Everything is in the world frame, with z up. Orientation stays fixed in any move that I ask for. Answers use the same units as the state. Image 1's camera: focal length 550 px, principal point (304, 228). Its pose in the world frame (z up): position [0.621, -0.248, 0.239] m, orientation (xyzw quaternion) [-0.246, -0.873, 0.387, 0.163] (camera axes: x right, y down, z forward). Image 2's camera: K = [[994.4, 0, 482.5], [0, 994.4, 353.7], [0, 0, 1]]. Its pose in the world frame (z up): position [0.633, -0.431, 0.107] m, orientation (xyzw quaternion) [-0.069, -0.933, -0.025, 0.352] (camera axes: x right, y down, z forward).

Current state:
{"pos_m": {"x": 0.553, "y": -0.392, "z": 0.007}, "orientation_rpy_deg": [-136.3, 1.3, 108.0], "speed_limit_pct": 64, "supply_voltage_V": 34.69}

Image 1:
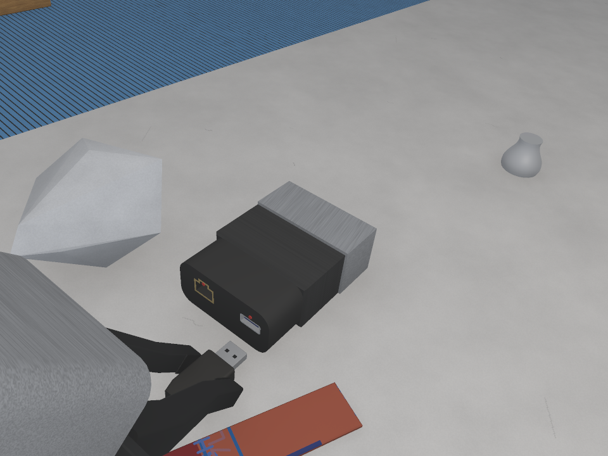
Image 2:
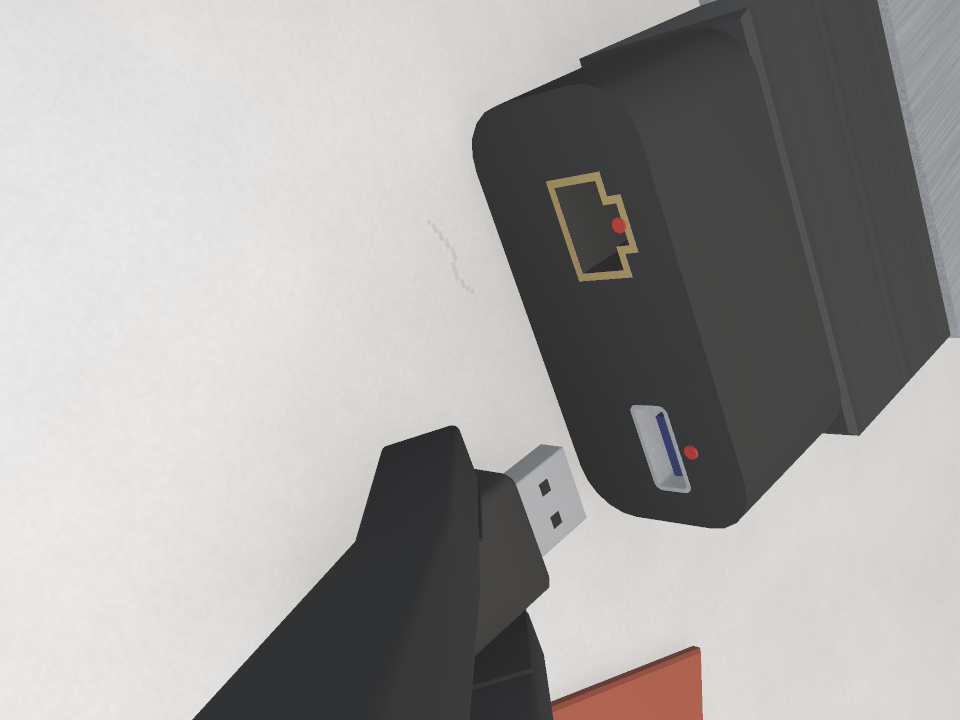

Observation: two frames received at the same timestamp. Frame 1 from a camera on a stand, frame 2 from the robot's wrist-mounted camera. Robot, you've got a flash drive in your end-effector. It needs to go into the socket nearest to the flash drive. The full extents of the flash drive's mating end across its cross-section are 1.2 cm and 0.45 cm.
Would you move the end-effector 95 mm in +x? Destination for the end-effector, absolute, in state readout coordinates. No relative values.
{"x": 0.648, "y": -0.392, "z": 0.007}
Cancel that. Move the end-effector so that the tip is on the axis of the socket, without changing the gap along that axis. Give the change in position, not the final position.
{"x": 0.000, "y": -0.001, "z": 0.011}
